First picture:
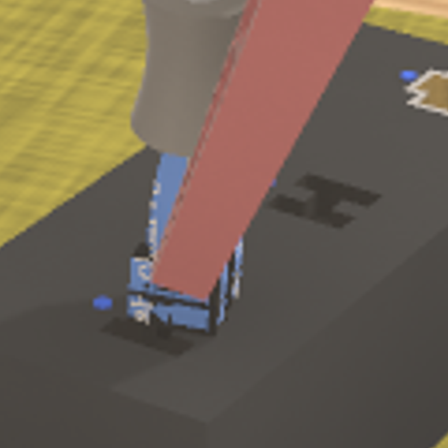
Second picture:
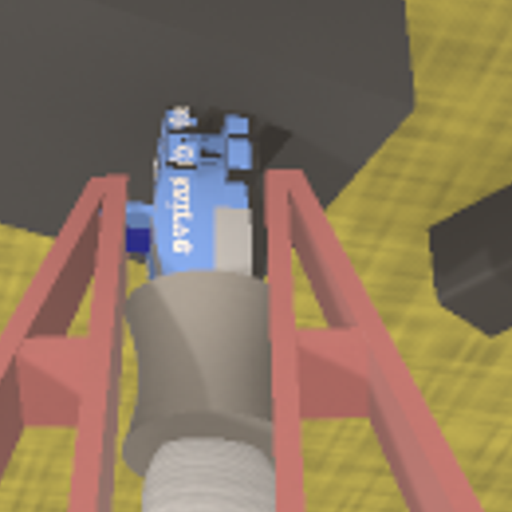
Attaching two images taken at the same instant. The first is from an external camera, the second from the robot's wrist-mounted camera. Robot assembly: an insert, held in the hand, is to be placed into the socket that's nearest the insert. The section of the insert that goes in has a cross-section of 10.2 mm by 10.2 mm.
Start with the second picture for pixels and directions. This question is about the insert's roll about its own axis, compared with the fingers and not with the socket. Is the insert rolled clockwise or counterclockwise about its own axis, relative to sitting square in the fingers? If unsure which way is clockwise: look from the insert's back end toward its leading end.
clockwise
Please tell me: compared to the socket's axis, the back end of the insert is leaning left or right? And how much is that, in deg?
1° right
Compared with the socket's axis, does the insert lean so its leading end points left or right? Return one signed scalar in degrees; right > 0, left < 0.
-1
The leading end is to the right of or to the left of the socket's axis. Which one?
left
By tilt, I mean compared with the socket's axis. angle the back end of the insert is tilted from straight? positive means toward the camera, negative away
+2°
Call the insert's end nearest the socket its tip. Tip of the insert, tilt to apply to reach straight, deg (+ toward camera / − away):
2°
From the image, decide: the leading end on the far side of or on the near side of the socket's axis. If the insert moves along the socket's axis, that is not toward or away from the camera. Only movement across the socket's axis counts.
near side
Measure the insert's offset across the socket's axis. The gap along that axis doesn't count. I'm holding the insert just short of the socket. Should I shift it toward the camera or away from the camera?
I should shift it away from the camera.
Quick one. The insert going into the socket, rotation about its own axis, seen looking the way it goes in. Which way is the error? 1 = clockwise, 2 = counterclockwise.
2
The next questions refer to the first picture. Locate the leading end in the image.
(183, 308)
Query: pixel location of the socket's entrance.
(163, 324)
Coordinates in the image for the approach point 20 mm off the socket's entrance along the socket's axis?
(167, 164)
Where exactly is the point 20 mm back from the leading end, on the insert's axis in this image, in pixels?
(195, 151)
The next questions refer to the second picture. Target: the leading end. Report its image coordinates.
(204, 137)
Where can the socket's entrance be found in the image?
(232, 145)
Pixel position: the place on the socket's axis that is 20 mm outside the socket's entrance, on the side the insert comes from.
(234, 294)
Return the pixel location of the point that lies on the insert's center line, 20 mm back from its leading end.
(207, 282)
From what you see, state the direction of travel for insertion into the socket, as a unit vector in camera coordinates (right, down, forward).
[0.00, -0.68, 0.74]
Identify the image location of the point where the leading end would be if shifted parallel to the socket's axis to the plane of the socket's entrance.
(204, 135)
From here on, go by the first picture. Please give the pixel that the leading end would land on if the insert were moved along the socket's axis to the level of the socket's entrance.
(183, 311)
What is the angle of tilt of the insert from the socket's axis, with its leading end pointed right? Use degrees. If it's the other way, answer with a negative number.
-2
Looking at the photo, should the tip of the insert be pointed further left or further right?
It should be pointed further right.
